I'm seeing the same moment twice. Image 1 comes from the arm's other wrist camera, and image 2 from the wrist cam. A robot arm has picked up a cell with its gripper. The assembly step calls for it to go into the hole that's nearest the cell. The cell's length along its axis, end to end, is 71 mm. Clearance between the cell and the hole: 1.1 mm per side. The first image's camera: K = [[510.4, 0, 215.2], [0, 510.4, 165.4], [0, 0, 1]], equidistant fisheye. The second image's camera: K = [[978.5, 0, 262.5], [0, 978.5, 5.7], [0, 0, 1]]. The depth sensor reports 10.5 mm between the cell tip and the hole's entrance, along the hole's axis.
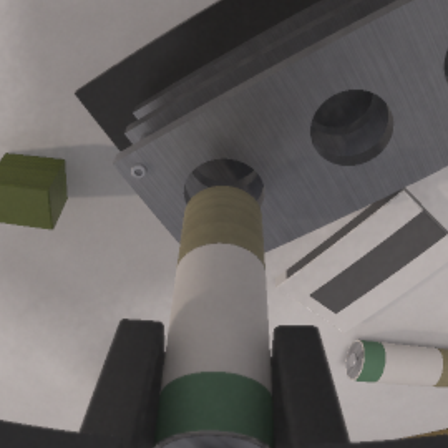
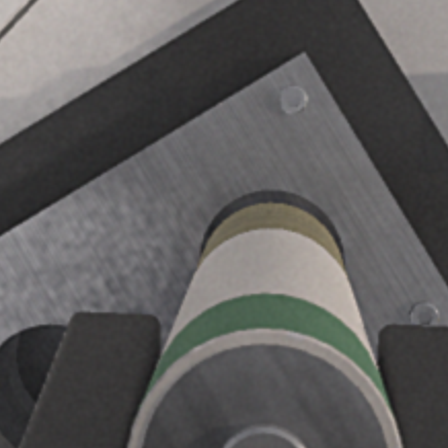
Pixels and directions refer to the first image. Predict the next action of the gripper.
It's lined up and straight, so guide it straight in.
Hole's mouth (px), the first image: (224, 193)
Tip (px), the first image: (223, 217)
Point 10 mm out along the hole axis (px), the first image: (223, 214)
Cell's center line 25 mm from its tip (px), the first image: (220, 282)
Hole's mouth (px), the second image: (271, 264)
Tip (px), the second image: (271, 274)
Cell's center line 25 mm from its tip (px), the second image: (269, 318)
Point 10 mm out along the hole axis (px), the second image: (270, 277)
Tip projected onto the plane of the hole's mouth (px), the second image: (271, 260)
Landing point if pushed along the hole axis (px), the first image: (223, 195)
